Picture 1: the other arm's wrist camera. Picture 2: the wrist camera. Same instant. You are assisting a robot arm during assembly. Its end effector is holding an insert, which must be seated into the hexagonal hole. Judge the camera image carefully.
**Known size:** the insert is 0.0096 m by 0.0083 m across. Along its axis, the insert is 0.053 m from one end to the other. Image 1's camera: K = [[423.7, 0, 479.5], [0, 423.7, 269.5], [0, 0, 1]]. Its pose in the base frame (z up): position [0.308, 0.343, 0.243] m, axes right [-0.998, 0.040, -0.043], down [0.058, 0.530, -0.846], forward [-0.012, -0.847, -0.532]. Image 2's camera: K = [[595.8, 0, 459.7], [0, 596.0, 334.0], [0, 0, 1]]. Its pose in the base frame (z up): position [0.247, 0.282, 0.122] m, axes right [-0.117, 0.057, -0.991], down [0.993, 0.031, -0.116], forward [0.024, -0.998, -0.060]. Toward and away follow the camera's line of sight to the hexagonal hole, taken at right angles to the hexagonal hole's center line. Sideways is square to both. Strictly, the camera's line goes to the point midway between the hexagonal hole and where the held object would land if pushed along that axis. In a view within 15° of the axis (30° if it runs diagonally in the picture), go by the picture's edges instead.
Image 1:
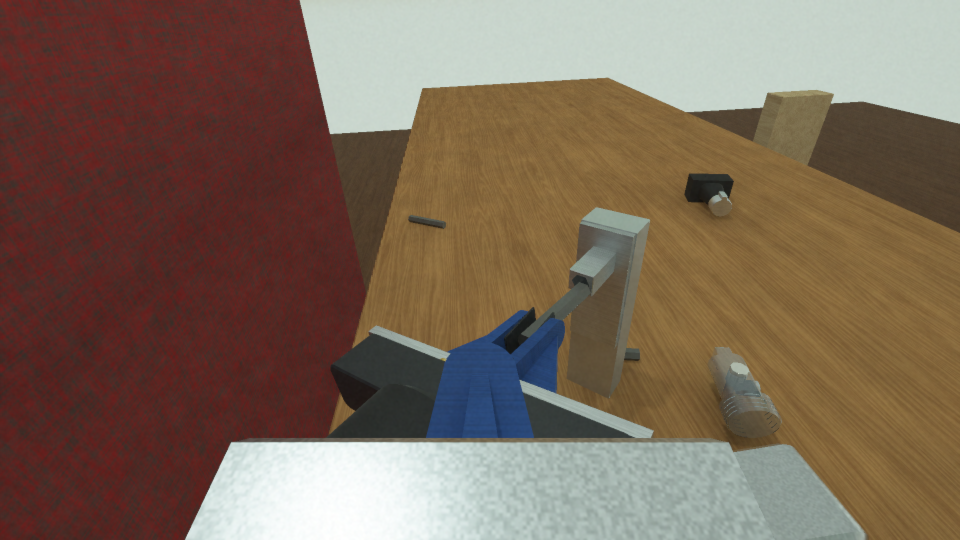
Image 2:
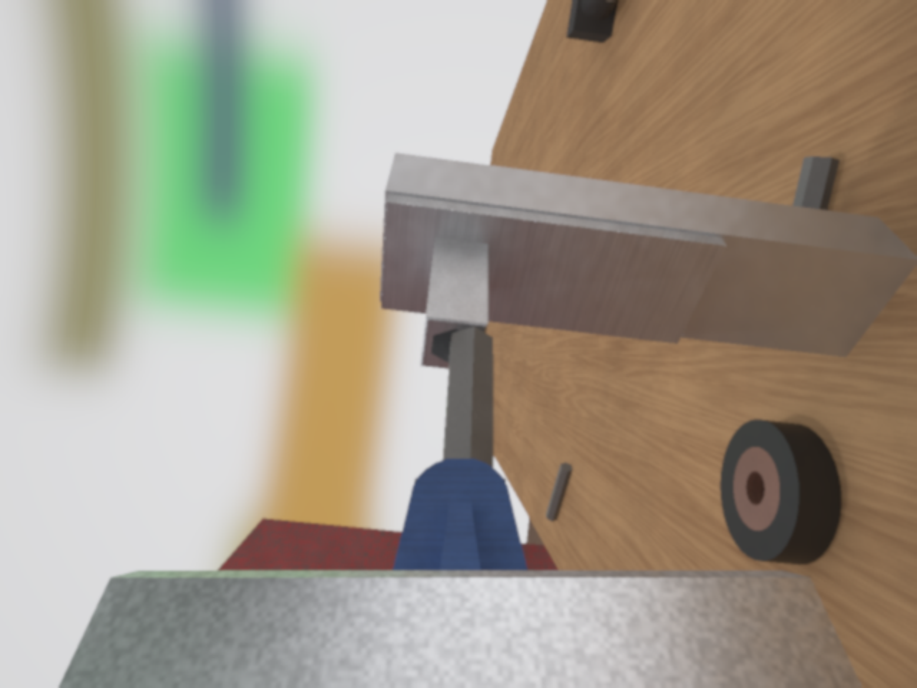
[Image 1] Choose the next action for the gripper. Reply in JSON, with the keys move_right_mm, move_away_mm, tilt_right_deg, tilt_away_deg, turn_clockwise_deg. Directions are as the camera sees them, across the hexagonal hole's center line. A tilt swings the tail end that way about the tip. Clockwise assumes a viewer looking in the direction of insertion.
{"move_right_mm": -3.4, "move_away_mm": -2.2, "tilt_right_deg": 3, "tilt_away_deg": -2, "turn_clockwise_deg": 1}
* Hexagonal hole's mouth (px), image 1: x=580, y=282
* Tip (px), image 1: x=582, y=290
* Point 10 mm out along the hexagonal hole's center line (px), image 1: x=571, y=292
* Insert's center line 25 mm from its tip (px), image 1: x=557, y=313
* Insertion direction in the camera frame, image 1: [0.60, -0.45, 0.66]
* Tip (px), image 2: x=471, y=343
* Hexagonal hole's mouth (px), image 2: x=452, y=346
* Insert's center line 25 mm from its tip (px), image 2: x=467, y=445
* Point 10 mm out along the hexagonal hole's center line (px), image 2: x=450, y=381
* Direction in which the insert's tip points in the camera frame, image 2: [0.04, -0.70, 0.71]
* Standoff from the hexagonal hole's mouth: 0.4 mm
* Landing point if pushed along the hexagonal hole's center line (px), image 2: x=471, y=342
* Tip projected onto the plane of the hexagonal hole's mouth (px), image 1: x=583, y=289
